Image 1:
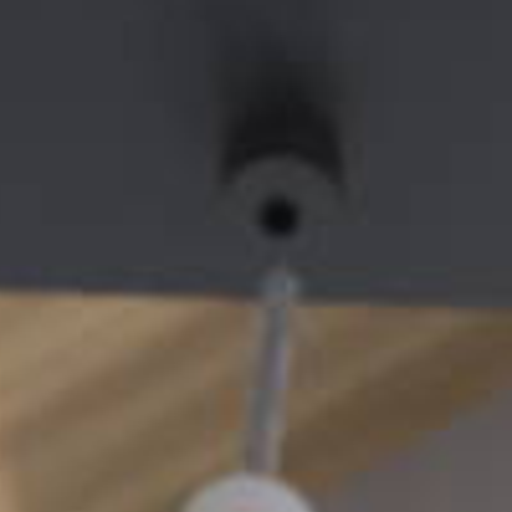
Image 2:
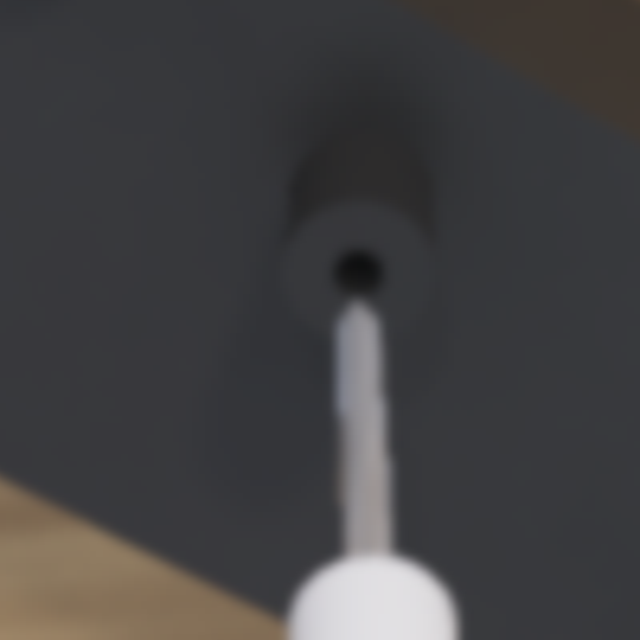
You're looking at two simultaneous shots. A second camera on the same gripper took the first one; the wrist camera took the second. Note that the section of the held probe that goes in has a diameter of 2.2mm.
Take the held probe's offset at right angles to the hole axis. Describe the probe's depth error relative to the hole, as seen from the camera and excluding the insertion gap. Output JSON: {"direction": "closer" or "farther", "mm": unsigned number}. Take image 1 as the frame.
{"direction": "farther", "mm": 0.7}
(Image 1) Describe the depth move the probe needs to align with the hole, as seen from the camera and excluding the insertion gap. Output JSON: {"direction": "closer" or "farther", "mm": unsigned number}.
{"direction": "closer", "mm": 0.7}
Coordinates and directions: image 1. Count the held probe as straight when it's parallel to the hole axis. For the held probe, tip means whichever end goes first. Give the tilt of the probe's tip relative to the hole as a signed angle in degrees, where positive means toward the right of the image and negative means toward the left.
+2.2°
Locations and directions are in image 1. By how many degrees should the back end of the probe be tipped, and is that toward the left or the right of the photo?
2.2°, toward the right.
